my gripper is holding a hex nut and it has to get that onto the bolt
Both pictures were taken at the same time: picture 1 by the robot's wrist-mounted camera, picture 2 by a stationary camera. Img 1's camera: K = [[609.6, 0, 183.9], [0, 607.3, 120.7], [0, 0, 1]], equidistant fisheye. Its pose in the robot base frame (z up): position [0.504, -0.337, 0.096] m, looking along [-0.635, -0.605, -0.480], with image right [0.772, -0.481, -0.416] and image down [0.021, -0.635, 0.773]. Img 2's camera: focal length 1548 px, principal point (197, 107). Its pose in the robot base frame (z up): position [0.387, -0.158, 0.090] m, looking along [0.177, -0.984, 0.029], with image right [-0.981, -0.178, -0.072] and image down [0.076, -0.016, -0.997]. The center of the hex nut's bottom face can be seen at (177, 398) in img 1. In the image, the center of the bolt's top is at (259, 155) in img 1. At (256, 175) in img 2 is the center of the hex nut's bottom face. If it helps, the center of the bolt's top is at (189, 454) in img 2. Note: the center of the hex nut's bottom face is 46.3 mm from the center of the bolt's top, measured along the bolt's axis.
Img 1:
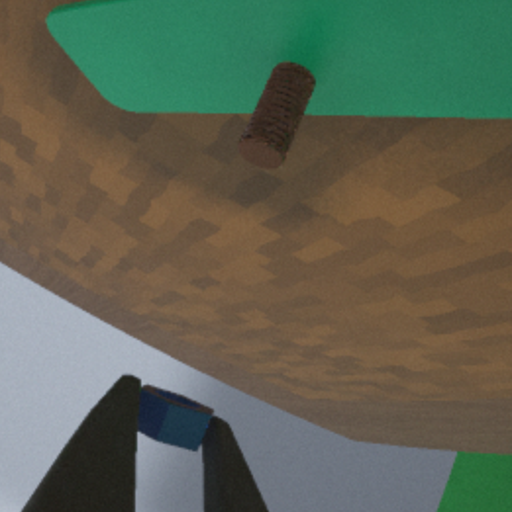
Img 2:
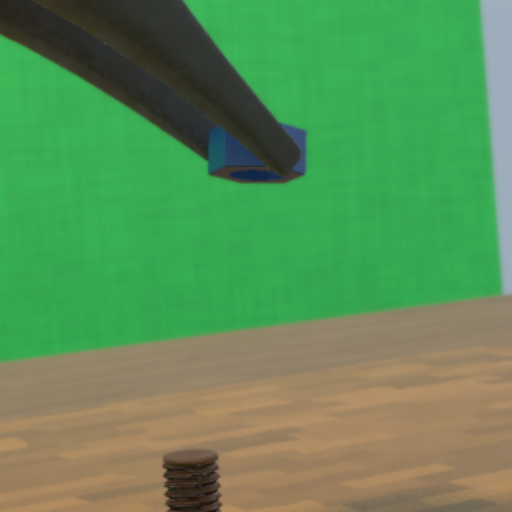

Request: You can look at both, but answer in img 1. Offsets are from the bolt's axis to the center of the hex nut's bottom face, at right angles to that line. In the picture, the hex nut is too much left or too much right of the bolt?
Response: Too much right
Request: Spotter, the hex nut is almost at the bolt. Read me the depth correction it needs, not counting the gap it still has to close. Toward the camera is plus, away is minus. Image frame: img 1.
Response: +26.8 mm
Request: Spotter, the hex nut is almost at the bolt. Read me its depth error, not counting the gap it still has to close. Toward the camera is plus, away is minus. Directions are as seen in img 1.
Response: -26.8 mm
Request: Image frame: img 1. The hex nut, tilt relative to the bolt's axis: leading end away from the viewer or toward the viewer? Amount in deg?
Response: 13° toward
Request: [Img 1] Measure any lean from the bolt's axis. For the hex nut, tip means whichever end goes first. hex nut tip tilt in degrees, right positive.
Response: -4
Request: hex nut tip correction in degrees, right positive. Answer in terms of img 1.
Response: 4
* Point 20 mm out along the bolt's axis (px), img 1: (219, 243)
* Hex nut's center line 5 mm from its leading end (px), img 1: (169, 419)
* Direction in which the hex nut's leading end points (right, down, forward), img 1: [0.35, -0.89, 0.29]
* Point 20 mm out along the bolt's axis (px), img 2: (181, 337)
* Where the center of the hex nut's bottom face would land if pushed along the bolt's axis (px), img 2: (274, 425)
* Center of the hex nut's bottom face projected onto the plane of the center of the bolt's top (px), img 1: (260, 216)
